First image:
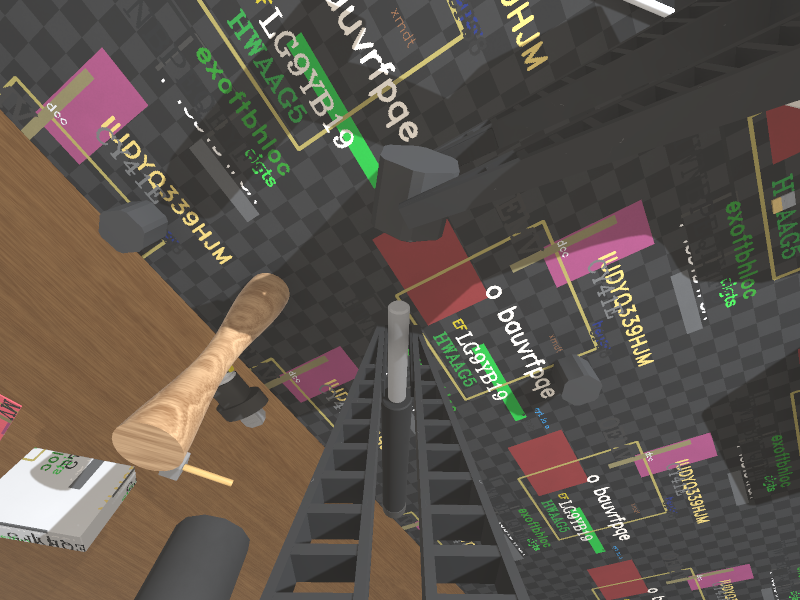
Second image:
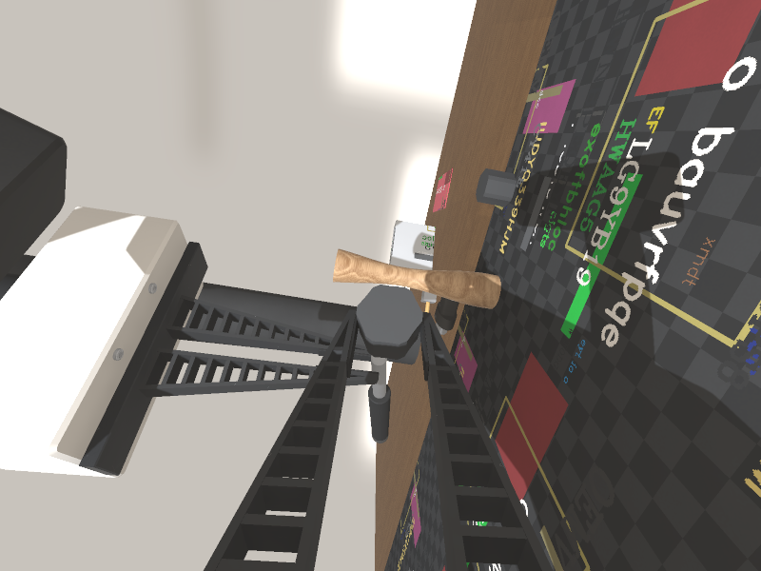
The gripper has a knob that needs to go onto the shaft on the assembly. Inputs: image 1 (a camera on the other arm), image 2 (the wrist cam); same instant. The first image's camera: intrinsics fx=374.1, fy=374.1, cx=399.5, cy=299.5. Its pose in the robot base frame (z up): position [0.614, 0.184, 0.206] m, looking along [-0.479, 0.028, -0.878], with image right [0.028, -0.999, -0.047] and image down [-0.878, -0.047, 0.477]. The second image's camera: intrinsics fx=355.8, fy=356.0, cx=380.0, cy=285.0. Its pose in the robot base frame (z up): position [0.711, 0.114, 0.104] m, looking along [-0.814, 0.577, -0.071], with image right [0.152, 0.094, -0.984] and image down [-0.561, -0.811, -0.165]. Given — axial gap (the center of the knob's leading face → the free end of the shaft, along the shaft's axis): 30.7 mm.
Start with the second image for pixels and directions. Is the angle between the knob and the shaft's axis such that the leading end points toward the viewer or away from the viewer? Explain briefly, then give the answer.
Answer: If it were straight, the knob would be seen about 28° from end-on
It's seen about 19° from end-on
Its back end leans 28 - 19 = 9° toward the viewer, so its leading end points away from the viewer
Answer: away
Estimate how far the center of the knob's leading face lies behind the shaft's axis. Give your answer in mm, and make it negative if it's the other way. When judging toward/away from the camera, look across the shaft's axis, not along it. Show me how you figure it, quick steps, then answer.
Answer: The second image: leading end at (388, 332), shaft at (378, 357)
The first image: leading end at (407, 224), shaft at (399, 305)
Let g be the gap along the axis, d the offset away from the second image's camera, and s the offset to the right in the second image
s ≈ 4.5 mm
In the second image it looks 10.3 mm out along the axis: 0.41 g + 0.91 d - 0.03 s = 10.3
In the first image it looks 26.9 mm out along the axis: 0.78 g - 0.03 d + 0.62 s = 26.9
Solving: g = 30.8 mm, d = -2.4 mm
Answer: -2.4
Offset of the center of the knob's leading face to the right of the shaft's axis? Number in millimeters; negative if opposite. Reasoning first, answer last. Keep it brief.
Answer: Leading end at (388, 332), shaft at (378, 357)
Gap along the axis ≈ 30.7 mm
Pushed straight on, it lands at (387, 361)
Its miss has a component of 9.0 px to the right
Scale that way ≈ 2.0 px/mm
Offset = 9.0 / 2.0 = 4.5 mm
Answer: 4.5
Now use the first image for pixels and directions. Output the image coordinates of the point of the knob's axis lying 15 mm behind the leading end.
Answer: (416, 179)
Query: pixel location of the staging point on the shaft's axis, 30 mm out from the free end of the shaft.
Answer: (400, 232)
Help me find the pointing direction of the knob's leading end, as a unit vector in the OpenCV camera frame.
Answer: [-0.17, 0.78, 0.60]
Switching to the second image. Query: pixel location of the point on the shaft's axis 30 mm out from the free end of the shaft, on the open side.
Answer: (378, 328)
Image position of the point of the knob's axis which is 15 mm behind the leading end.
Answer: (389, 319)
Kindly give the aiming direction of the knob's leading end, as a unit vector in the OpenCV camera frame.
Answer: [0.01, 0.45, 0.89]
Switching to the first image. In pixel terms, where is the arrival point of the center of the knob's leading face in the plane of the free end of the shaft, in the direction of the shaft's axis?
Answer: (404, 298)
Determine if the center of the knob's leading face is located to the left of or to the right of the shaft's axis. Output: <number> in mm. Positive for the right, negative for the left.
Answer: 2.0
